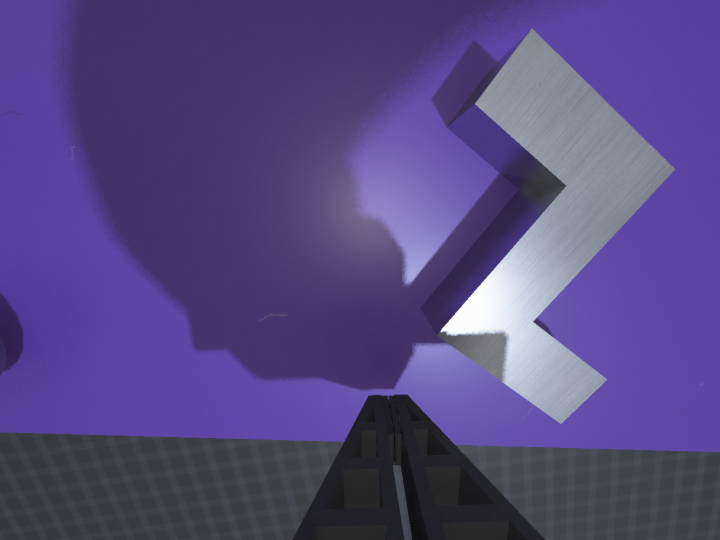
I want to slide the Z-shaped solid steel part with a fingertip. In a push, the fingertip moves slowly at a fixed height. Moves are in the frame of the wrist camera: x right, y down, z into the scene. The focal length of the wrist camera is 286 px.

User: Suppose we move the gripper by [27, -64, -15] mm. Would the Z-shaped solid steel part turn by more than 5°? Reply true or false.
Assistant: true
